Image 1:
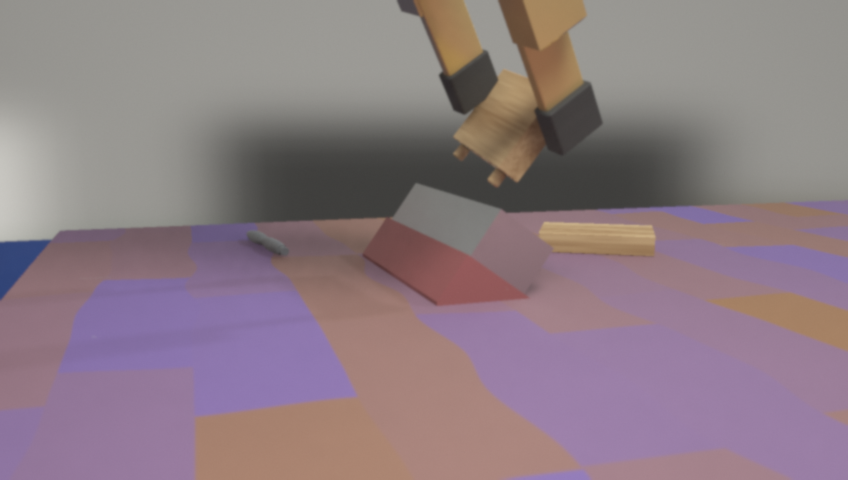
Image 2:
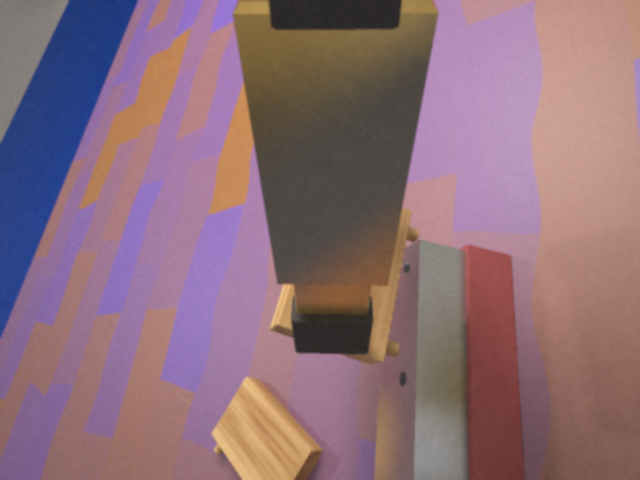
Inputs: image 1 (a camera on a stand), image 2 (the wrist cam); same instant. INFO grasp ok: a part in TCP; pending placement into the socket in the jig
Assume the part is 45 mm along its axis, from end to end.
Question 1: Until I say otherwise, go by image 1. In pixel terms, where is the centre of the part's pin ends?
(473,170)
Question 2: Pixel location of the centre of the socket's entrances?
(486,211)
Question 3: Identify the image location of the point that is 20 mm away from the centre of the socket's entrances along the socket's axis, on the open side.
(510,174)
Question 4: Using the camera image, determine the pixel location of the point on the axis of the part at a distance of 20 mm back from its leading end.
(501,133)
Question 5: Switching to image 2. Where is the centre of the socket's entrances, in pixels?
(404,320)
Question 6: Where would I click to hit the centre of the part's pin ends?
(407,290)
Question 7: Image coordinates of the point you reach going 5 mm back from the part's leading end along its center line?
(395,285)
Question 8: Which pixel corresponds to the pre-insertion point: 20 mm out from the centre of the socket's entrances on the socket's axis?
(361,312)
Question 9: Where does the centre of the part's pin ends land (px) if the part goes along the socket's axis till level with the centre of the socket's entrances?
(430,295)
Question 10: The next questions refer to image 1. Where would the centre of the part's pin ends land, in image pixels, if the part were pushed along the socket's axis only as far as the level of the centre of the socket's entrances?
(460,190)
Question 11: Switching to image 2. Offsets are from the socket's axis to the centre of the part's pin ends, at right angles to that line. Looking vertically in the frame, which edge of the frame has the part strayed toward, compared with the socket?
The top edge
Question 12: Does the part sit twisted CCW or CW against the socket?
It sits twisted 2° CCW.
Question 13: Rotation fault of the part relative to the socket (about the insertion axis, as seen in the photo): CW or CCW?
CCW
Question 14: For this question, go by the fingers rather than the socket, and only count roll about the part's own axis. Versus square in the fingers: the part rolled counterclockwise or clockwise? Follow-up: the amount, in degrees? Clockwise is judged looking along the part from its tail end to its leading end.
Clockwise, 17 degrees
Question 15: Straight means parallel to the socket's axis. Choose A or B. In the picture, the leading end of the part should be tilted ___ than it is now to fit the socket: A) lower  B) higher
B
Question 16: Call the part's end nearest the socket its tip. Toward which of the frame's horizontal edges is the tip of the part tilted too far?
Toward the bottom edge
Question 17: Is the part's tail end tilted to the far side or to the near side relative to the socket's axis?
Far side
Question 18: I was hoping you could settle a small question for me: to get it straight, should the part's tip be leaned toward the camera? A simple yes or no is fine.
No
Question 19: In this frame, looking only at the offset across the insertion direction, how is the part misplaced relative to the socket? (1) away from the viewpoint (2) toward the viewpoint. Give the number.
2
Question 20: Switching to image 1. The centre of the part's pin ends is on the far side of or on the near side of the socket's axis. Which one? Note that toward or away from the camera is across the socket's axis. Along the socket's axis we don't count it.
Near side
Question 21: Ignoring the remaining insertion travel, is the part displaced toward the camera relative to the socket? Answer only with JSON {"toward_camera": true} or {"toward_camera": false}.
{"toward_camera": true}
